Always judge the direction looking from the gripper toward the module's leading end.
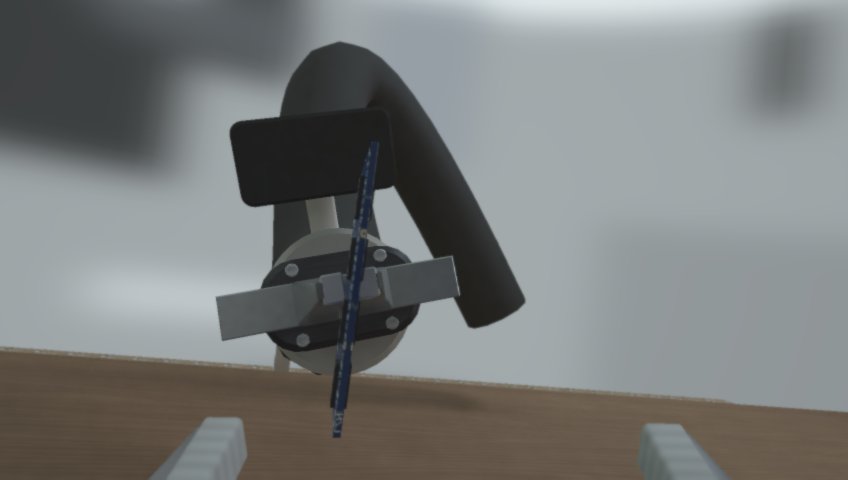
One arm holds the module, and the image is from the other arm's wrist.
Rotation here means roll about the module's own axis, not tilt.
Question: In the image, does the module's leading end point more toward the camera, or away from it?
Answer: Toward

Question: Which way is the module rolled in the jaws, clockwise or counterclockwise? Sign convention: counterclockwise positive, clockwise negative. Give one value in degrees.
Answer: +17
